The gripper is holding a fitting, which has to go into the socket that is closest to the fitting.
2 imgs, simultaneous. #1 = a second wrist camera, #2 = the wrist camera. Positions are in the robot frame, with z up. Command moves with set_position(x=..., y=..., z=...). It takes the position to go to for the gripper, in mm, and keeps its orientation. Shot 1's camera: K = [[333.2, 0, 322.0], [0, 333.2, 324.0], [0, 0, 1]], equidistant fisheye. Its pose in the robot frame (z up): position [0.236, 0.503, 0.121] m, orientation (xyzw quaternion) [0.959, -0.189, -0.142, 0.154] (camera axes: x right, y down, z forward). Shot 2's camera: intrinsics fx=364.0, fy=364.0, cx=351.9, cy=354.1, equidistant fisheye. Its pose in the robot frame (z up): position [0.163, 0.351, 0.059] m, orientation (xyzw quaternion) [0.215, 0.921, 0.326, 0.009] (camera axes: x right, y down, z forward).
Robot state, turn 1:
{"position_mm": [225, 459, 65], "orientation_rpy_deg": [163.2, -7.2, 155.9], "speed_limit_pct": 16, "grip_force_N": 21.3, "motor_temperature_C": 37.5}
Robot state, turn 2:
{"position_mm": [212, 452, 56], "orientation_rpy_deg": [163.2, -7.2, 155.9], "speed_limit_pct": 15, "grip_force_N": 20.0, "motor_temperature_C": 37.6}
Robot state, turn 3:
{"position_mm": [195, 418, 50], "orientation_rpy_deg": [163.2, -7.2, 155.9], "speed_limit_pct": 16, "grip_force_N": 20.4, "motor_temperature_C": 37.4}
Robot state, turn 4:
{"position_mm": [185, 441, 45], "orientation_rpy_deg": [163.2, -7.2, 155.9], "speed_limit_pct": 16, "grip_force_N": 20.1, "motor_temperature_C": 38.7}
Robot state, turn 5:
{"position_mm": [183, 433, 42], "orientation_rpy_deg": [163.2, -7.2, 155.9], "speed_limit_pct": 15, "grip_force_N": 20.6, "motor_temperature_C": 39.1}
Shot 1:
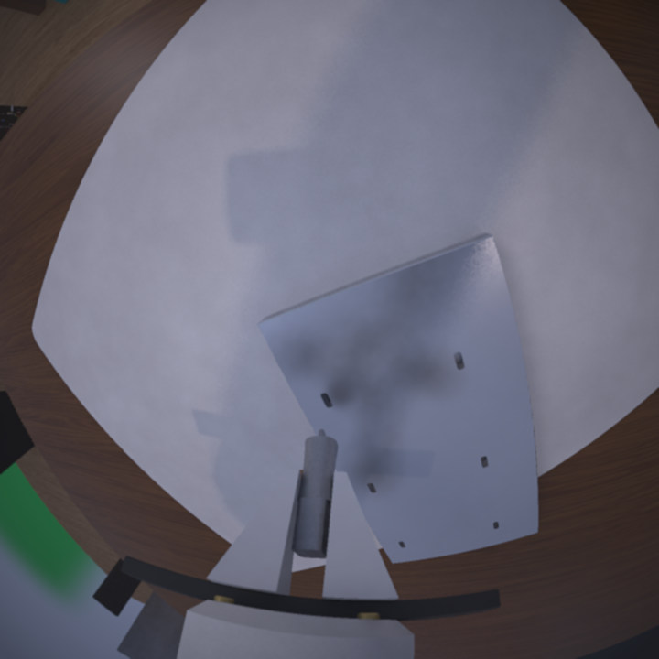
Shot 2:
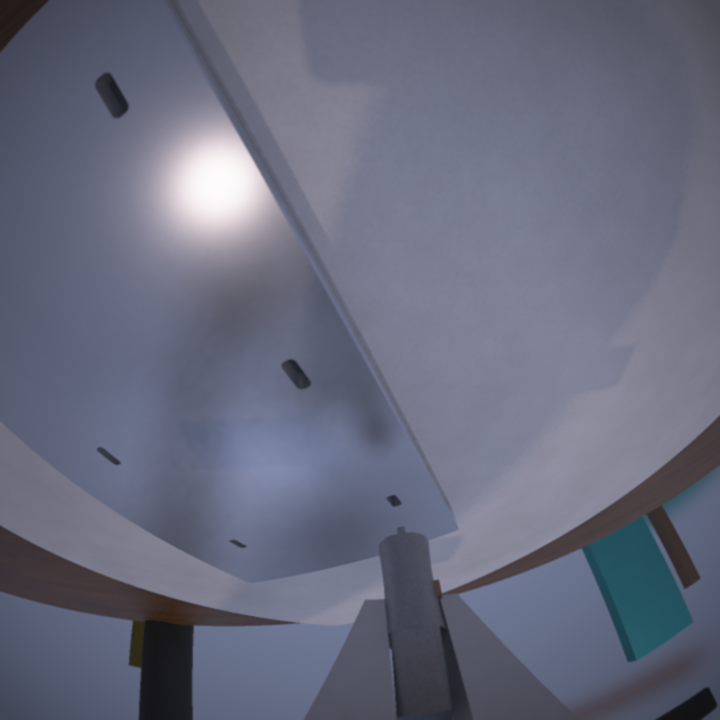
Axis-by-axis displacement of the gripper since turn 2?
[-29, -19, -14]

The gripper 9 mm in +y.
set_position(x=183, y=442, z=42)

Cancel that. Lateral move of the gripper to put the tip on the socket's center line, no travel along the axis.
set_position(x=184, y=440, z=42)
